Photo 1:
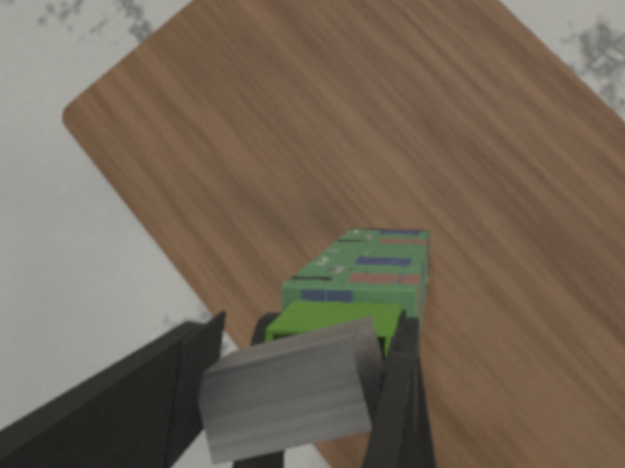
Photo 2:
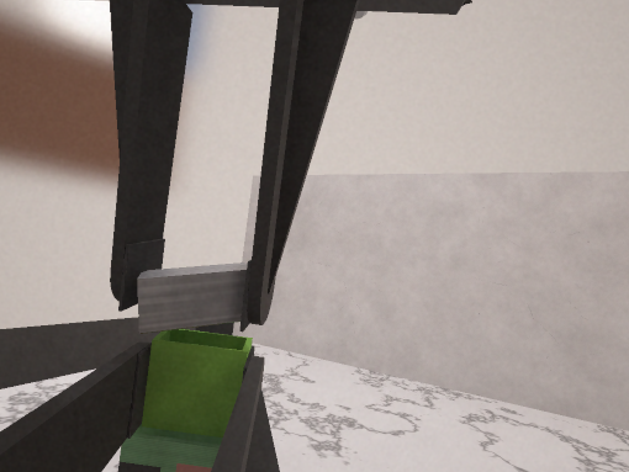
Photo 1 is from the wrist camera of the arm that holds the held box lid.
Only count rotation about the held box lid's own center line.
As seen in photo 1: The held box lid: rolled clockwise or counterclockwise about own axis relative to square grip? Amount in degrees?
24° counterclockwise
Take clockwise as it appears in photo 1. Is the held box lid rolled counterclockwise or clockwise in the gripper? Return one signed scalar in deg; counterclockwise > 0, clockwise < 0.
24
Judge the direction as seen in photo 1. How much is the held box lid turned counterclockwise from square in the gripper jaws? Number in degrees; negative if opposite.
24
